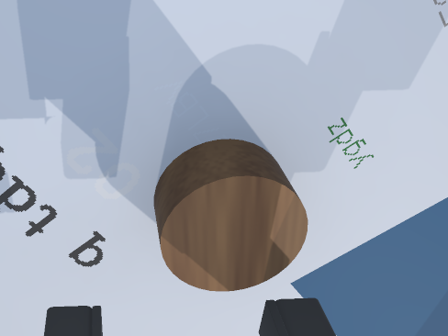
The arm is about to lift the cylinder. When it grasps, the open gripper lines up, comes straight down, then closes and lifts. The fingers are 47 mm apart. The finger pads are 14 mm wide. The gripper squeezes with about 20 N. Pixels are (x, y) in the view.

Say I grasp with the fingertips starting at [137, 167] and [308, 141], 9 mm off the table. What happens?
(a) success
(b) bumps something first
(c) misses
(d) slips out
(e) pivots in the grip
d
